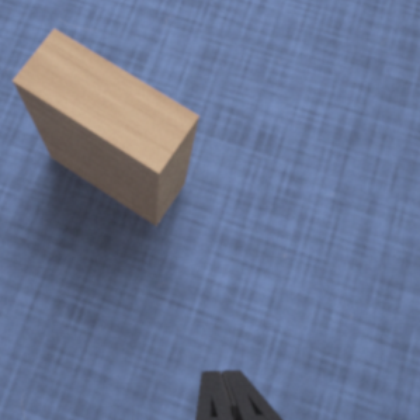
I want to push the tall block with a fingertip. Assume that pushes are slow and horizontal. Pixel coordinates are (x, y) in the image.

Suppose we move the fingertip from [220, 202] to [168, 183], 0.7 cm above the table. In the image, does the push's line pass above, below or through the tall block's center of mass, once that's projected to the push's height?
Through it

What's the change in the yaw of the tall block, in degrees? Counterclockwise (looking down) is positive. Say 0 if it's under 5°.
0
